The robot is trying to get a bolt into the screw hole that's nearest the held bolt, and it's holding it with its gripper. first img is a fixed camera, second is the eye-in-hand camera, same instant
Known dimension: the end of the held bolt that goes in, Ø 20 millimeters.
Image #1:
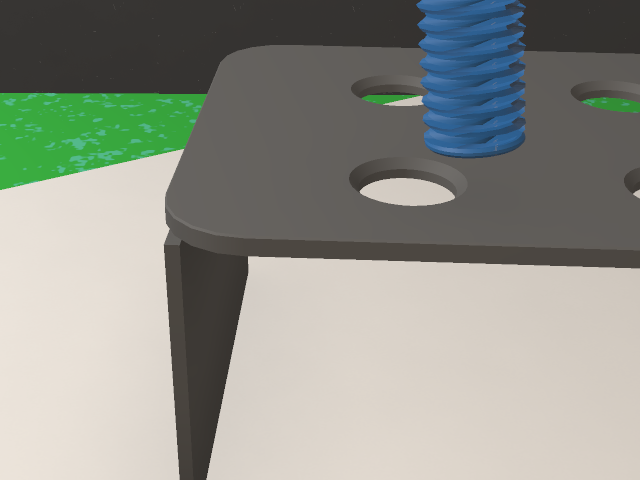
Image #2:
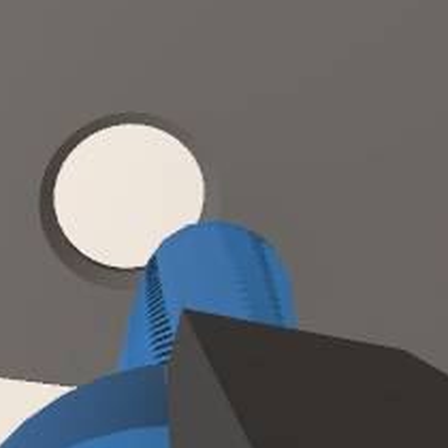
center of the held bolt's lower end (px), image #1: [474, 143]
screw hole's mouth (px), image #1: [408, 180]
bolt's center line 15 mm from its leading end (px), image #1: [472, 66]
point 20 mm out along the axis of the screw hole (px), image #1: [414, 87]
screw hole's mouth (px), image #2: [129, 203]
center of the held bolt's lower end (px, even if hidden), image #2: [214, 294]
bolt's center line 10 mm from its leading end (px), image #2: [213, 311]
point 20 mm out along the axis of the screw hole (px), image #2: [136, 244]
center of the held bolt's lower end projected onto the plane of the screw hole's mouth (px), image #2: [207, 268]
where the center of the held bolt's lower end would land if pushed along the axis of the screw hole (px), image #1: [469, 197]
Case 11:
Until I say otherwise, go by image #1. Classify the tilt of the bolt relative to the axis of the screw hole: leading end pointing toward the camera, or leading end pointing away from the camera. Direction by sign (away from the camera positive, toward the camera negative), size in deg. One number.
-3
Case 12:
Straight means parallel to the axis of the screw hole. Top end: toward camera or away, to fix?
toward
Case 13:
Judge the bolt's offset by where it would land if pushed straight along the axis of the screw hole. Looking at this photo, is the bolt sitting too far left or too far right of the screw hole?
It's sitting too far right.
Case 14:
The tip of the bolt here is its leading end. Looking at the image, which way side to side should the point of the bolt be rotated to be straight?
Left
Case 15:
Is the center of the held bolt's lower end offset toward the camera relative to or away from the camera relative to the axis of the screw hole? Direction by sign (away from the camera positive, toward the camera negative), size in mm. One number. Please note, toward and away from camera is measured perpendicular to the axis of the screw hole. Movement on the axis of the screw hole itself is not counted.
-6.3
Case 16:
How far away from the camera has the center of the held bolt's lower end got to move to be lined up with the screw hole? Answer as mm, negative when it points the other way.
+6.3
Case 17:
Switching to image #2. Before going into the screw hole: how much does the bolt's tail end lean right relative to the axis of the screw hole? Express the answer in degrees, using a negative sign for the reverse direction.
-4
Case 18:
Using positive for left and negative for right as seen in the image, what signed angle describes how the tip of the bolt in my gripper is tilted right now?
-4°
